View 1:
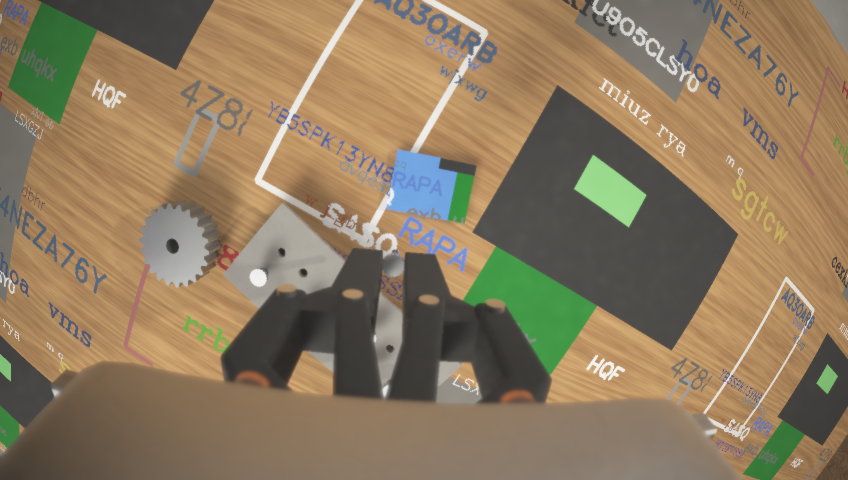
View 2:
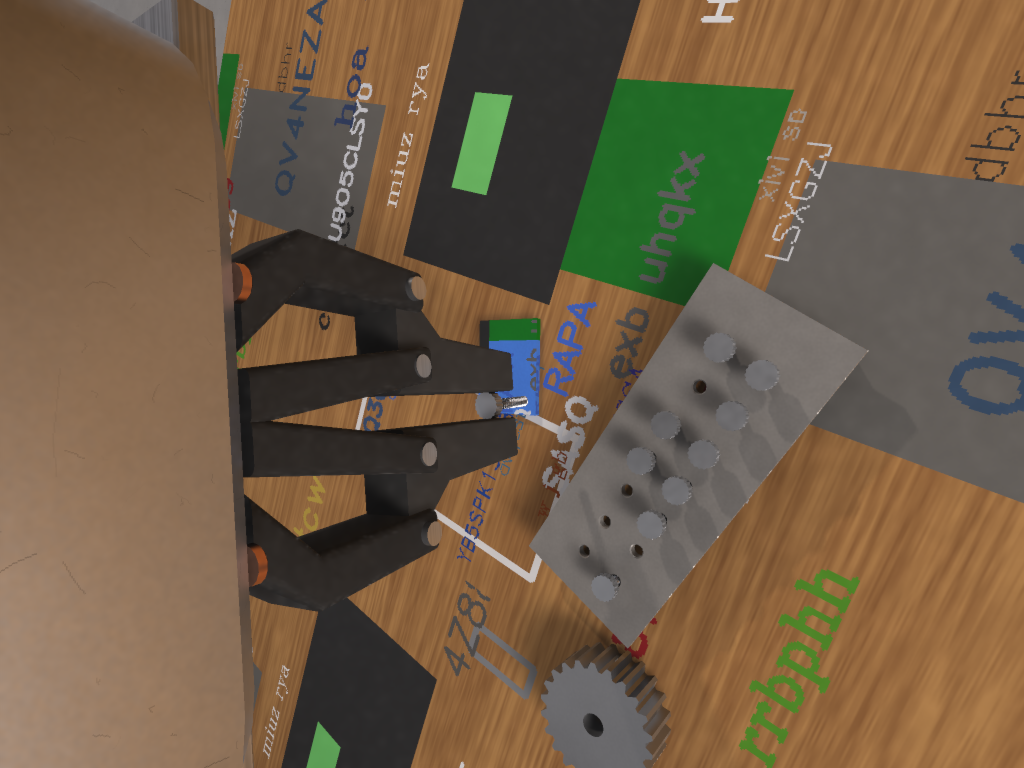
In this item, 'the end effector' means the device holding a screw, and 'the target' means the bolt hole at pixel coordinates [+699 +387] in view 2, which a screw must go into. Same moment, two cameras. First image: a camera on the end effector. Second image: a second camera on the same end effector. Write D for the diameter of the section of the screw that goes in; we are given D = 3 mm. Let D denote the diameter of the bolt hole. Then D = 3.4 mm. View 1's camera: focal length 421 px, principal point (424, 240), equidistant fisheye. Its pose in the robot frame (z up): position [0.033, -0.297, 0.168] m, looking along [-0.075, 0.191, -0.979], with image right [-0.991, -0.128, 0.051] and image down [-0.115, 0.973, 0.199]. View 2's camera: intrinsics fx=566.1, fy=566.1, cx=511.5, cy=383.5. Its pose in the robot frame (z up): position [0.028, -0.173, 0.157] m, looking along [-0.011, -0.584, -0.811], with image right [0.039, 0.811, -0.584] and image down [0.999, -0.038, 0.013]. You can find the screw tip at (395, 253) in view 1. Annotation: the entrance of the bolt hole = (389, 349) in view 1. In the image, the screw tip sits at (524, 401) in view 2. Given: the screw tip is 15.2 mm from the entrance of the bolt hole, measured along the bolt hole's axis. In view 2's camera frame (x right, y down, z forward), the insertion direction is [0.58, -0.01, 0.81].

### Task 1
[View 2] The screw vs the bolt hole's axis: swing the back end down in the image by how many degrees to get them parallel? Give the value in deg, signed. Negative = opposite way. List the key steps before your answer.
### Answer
Leading end at (524, 401)
10 mm back along its center line: (502, 403)
If it were straight, that would be at (502, 402)
The difference has a component of 1.1 px down in the image
At about 3.74 px/mm, that's 1.1 / 3.74 = 0.3 mm
Its back end leans asin(0.3 / 10) = 2° that way, so its leading end points up in the image
Answer: -2

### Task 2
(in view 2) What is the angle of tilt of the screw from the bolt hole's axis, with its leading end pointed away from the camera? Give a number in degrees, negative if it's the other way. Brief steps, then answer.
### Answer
If it were straight, the screw would be seen about 35° from end-on
It's seen about 35° from end-on
Its back end leans 35 - 35 = 0°
Answer: 0

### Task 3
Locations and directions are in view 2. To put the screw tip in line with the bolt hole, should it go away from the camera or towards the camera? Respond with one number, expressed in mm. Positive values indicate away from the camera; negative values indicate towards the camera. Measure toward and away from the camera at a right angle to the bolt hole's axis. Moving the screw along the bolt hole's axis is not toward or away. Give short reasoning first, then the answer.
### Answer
View 2: leading end at (524, 401), bolt hole at (699, 387)
View 1: leading end at (395, 253), bolt hole at (389, 349)
Let g be the gap along the axis, d the offset away from view 2's camera, and s the offset downward in view 2
s ≈ 0.8 mm
In view 2 it looks 47.1 mm out along the axis: 0.3 g + 0.95 d - 0.01 s = 47.1
In view 1 it looks -33.2 mm out along the axis: 0.44 g - 0.9 d - 0.02 s = -33.2
Solving: g = 15.8 mm, d = 44.6 mm
Answer: -44.6
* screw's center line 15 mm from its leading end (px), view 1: (393, 263)
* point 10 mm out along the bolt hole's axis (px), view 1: (389, 360)
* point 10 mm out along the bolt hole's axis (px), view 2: (686, 387)
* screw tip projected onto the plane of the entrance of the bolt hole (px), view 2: (552, 399)
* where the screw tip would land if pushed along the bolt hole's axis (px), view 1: (396, 244)
